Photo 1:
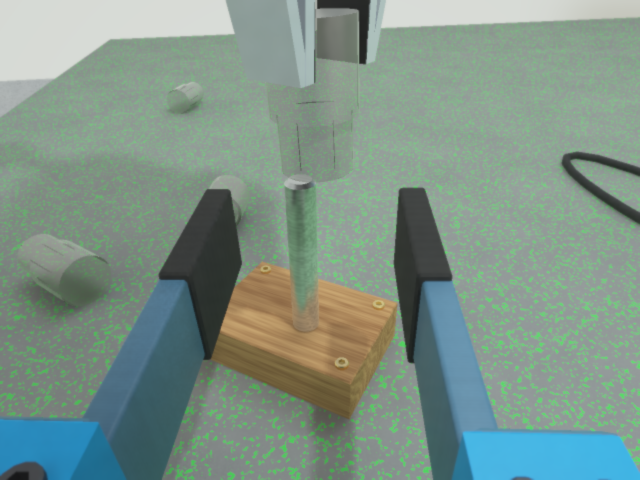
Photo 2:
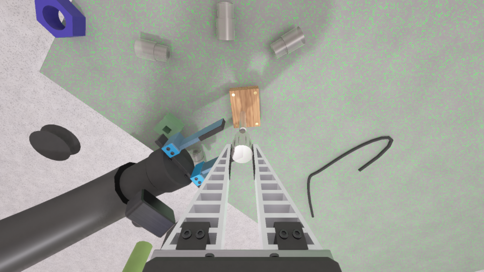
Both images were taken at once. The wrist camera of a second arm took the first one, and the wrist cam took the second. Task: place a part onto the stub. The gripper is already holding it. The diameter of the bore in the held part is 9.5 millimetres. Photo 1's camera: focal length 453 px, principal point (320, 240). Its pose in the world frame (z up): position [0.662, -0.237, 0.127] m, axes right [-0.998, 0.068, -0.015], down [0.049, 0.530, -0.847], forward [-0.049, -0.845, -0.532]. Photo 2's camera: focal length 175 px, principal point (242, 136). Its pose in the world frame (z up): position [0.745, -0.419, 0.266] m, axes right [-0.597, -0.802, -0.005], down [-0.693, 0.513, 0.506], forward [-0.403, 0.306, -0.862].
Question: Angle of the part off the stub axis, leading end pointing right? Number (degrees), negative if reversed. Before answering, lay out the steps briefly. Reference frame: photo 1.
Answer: Leading end at (317, 168)
20 mm back along its center line: (313, 93)
If it were straight, that would be at (316, 93)
The difference has a component of 3.1 px left
At about 4.01 px/mm, that's 3.1 / 4.01 = 0.8 mm
Its tail end leans asin(0.8 / 20) = 2° that way, so its leading end points right
=> 2
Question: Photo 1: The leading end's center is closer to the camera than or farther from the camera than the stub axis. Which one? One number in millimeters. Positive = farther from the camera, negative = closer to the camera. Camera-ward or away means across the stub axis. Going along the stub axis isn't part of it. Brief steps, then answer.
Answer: Photo 1: leading end at (317, 168), stub at (300, 179)
Photo 2: leading end at (242, 137), stub at (242, 130)
Let g be the gap along the axis, d the offset away from photo 1's camera, and s the offset to the right in photo 1
s ≈ 5.1 mm
In photo 1 it looks 2.8 mm out along the axis: 0.91 g + 0.41 d - 0.01 s = 2.8
In photo 2 it looks -0.4 mm across the axis (right is positive): 0.82 d + 0.57 s = -0.4
Solving: g = 4.9 mm, d = -4.0 mm
=> -4.0
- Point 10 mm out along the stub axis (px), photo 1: (298, 145)
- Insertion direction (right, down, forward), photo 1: [0.02, 0.85, 0.53]
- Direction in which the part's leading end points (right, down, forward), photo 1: [0.05, 0.85, 0.52]
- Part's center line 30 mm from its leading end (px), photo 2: (242, 150)
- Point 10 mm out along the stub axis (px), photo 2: (242, 134)
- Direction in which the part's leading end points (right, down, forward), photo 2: [0.02, -0.47, 0.88]
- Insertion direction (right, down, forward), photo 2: [0.01, -0.51, 0.86]
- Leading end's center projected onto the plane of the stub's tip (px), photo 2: (242, 135)
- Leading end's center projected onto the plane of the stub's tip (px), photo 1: (318, 184)
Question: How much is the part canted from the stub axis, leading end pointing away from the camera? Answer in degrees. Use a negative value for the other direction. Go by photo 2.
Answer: 2
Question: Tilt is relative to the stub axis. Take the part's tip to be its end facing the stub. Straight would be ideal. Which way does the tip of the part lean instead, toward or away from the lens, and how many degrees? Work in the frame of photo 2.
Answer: Away from the lens, 2°
